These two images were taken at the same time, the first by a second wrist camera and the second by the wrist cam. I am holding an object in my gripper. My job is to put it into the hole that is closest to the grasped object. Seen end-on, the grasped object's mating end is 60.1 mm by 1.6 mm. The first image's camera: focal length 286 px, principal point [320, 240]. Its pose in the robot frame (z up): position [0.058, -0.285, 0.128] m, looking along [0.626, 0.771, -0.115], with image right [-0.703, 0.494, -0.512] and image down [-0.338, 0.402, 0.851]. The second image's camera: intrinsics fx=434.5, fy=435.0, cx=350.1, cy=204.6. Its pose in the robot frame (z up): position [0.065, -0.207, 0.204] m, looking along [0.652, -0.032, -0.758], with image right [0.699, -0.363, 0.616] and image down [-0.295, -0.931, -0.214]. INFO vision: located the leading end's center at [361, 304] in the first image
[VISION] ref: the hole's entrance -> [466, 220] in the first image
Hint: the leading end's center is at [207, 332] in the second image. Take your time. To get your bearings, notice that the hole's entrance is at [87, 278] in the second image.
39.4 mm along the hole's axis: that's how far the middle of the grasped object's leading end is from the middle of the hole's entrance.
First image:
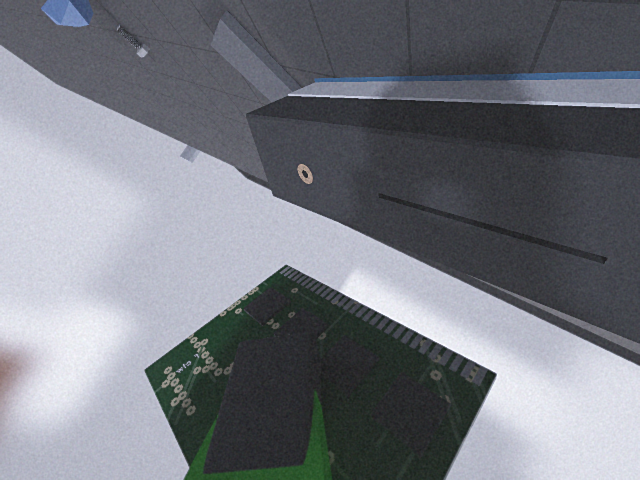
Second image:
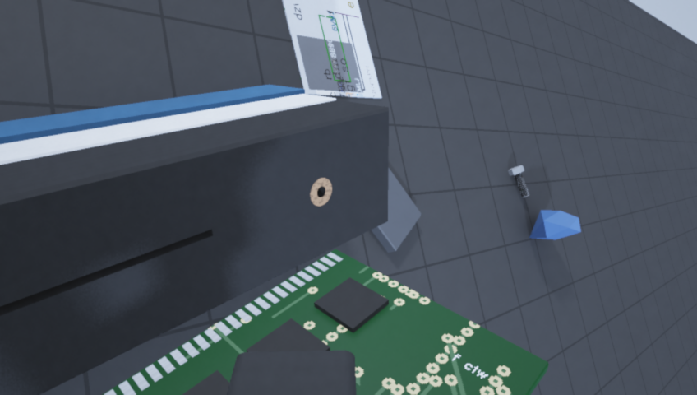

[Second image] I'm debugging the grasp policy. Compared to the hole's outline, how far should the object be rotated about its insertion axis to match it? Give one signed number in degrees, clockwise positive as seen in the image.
6°
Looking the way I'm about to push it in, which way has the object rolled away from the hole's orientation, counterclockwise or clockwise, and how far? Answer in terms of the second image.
Counterclockwise, 6°.
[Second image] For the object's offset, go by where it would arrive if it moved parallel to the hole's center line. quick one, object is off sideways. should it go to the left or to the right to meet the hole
to the left
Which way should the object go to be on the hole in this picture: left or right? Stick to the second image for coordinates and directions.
left
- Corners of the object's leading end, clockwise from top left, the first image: [288, 264], [491, 369], [490, 374], [289, 268]
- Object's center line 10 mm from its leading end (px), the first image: [334, 332]
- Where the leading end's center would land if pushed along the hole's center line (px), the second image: [120, 254]
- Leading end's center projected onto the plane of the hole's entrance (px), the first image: [439, 220]
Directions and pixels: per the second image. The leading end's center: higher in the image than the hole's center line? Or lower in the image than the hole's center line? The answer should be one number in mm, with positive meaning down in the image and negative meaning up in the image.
-3.0
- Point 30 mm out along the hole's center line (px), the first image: [409, 286]
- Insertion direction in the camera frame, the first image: [0.69, -0.56, 0.47]
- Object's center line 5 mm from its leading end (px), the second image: [222, 347]
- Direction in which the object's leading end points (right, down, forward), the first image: [0.69, -0.52, 0.50]
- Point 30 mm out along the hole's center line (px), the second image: [142, 342]
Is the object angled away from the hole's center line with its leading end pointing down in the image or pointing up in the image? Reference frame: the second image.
Up
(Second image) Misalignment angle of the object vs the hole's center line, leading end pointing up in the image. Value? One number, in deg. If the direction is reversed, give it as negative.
3
